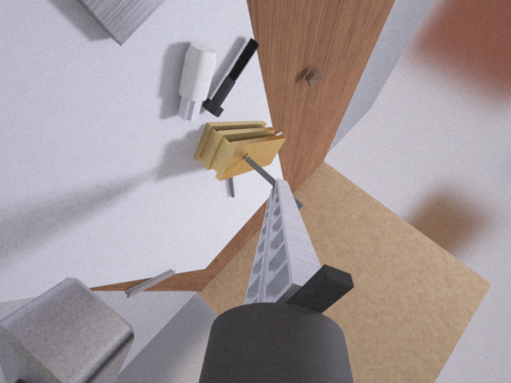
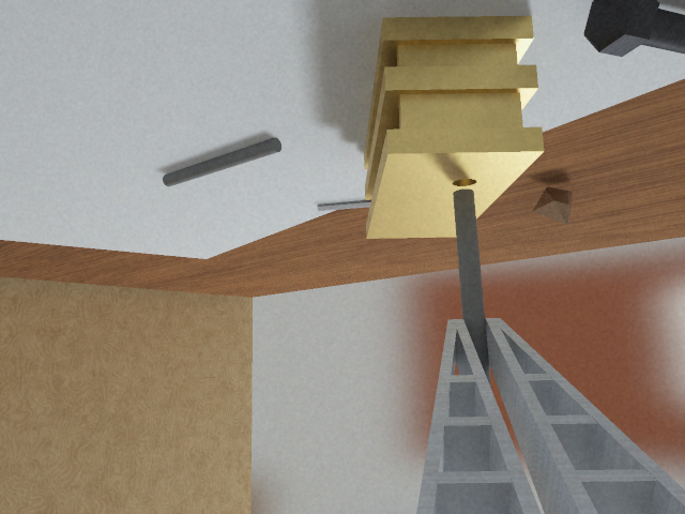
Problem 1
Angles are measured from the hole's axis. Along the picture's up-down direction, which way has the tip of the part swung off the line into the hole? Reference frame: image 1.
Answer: Upward
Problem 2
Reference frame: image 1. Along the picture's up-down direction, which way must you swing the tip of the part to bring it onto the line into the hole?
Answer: Downward
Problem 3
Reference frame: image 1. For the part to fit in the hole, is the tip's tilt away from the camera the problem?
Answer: Yes
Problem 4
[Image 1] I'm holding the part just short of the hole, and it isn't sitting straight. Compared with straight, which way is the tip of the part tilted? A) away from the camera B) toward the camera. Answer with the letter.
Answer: A
